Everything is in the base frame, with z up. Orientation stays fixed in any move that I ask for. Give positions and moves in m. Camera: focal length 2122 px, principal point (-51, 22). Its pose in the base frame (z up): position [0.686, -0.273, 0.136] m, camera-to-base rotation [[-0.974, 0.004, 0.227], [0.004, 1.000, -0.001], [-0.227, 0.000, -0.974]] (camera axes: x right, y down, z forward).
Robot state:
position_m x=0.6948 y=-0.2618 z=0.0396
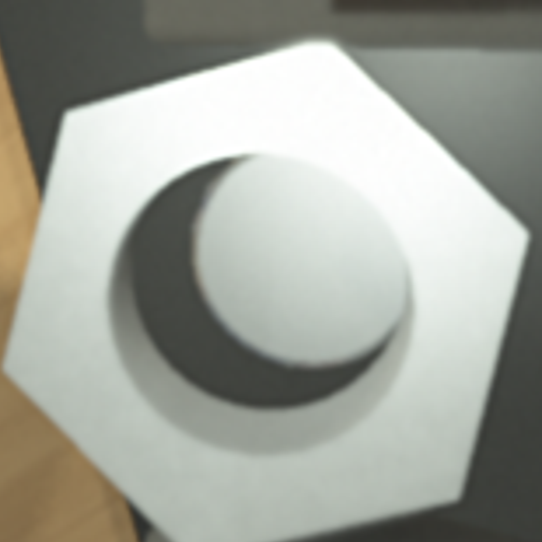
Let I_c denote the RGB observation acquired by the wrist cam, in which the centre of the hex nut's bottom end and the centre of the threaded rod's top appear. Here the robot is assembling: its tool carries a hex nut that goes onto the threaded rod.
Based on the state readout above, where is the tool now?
x=0.6948 y=-0.2618 z=0.0396
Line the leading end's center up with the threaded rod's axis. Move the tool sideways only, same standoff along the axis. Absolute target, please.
x=0.6935 y=-0.2619 z=0.0396
